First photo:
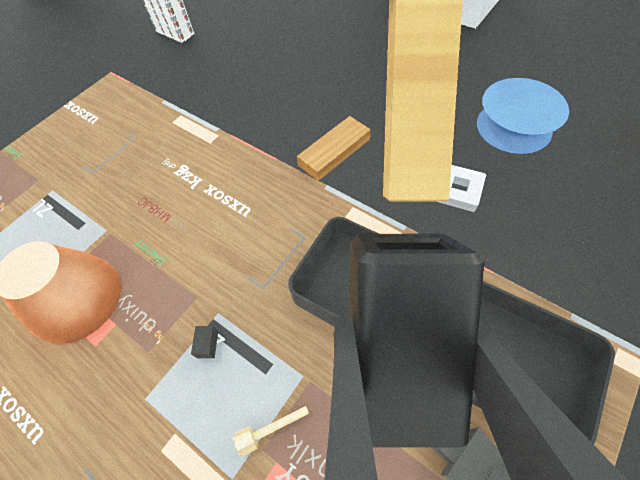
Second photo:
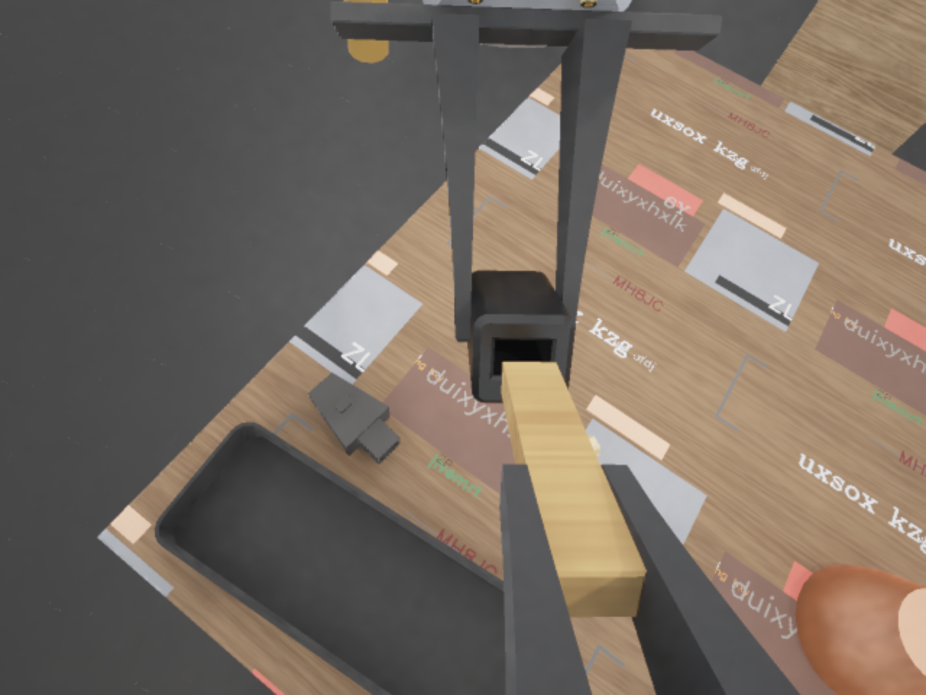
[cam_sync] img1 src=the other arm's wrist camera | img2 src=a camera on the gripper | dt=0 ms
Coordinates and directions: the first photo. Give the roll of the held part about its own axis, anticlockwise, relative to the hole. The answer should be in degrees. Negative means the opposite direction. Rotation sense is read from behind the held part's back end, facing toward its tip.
0

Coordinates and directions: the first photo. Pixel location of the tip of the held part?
(414, 199)

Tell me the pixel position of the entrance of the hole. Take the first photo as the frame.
(412, 243)

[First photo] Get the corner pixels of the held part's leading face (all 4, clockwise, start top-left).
(385, 198), (436, 198), (446, 201), (390, 201)

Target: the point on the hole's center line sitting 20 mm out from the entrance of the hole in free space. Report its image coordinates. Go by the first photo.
(415, 169)

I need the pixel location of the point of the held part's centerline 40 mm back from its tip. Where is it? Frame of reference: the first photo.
(422, 38)

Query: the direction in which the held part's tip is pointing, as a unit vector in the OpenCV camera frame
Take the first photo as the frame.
[0.00, 0.98, 0.20]

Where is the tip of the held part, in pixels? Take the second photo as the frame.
(528, 376)

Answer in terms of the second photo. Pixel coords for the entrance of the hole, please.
(522, 359)

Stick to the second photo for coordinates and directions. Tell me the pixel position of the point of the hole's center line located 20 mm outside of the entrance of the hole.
(532, 389)

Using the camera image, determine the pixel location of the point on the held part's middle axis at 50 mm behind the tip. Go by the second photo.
(560, 481)

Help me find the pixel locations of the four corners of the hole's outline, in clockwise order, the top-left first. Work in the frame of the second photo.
(495, 340), (553, 341), (549, 378), (493, 377)

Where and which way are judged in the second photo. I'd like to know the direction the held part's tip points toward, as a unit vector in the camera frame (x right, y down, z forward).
[-0.03, -0.39, 0.92]

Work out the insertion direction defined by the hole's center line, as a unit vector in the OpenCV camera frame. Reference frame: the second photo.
[-0.03, -0.39, 0.92]

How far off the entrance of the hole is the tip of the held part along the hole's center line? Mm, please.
12.0 mm

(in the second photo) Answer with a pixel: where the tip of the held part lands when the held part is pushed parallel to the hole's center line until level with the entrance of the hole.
(522, 359)

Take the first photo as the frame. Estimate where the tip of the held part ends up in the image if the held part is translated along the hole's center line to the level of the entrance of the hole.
(412, 243)
